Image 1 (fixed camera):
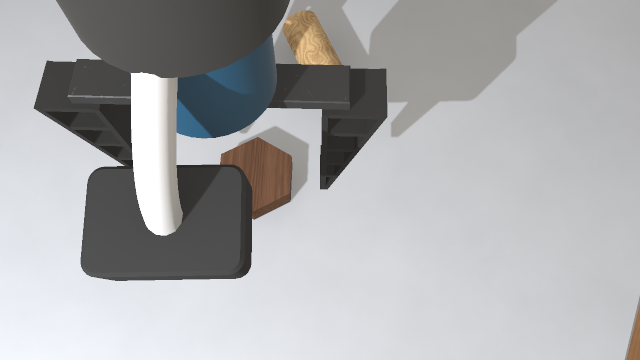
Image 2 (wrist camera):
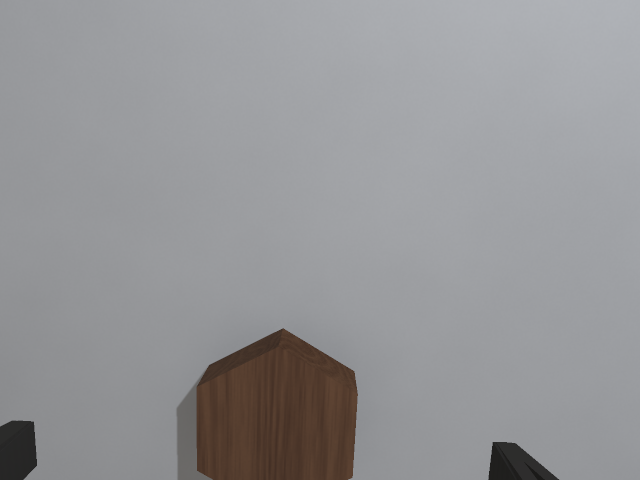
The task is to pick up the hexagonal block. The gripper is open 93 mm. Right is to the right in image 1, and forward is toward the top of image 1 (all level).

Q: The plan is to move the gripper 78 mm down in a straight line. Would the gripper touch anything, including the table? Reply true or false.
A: true
